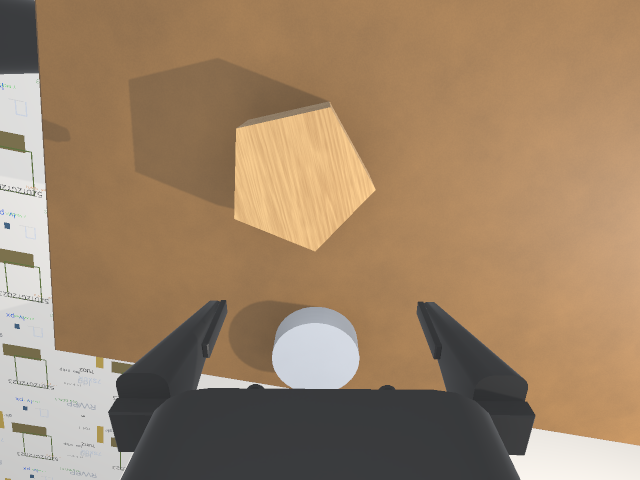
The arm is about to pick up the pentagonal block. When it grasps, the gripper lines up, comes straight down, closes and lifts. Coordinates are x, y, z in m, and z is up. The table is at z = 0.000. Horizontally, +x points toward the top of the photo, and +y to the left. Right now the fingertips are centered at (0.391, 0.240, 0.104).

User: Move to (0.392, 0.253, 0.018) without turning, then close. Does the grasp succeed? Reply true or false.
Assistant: false
